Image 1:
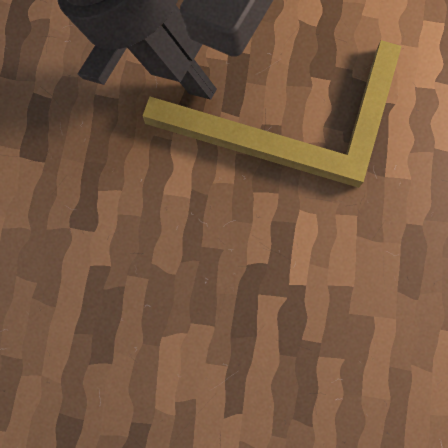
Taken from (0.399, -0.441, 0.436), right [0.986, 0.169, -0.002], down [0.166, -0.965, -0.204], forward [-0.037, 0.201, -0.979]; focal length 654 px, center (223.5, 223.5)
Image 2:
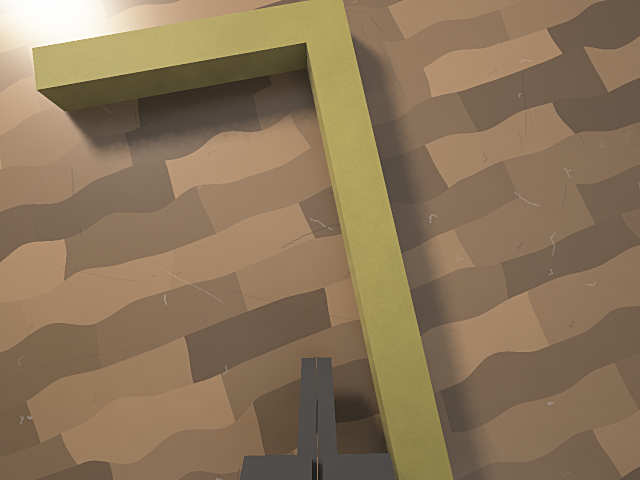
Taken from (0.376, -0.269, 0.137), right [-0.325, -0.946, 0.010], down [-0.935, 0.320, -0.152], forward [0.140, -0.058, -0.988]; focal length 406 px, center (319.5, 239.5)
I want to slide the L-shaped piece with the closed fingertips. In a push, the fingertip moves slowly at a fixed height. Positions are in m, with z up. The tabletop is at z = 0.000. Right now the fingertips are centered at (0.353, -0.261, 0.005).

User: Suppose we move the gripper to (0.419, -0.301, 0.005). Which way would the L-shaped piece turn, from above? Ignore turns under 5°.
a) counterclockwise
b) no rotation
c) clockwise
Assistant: a

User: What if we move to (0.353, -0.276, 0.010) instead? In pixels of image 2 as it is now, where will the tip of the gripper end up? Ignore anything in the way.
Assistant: (360, 370)

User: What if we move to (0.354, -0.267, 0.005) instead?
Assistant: (333, 373)
